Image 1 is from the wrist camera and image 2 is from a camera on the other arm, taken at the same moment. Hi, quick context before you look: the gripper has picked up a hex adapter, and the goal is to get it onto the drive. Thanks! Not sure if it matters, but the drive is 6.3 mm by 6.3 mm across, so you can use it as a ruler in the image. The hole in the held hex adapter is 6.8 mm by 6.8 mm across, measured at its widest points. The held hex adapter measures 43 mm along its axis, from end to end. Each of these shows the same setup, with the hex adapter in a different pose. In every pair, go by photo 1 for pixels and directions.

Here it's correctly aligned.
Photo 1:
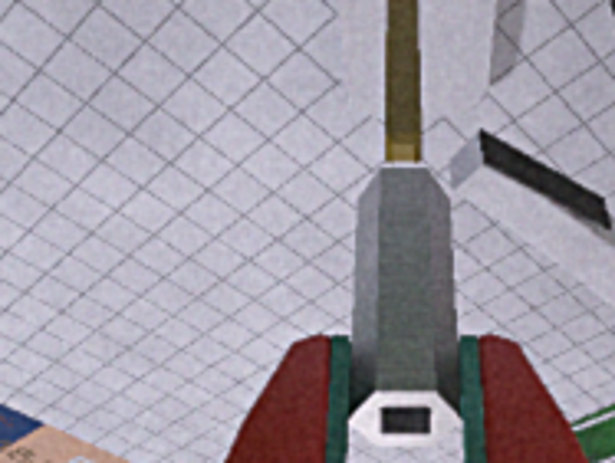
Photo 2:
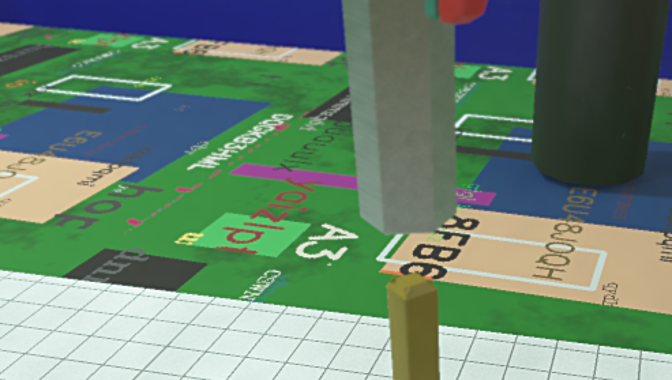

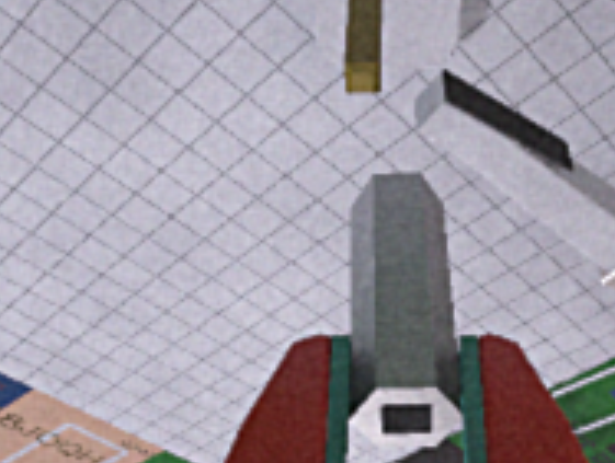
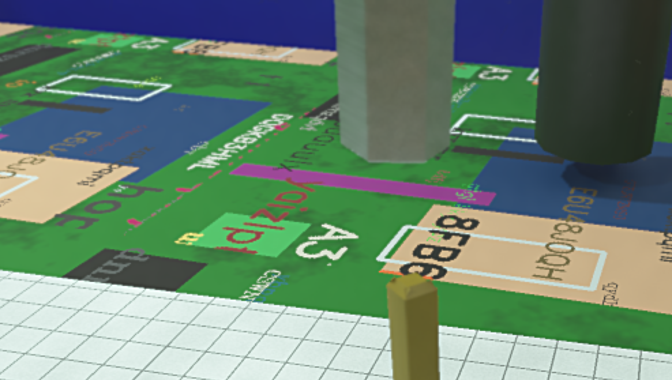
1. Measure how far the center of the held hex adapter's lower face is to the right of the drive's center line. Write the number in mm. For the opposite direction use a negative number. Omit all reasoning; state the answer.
6
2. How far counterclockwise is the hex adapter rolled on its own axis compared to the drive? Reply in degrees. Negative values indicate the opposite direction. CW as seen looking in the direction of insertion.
1
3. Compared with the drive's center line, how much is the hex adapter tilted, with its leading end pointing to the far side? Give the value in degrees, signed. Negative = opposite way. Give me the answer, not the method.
2
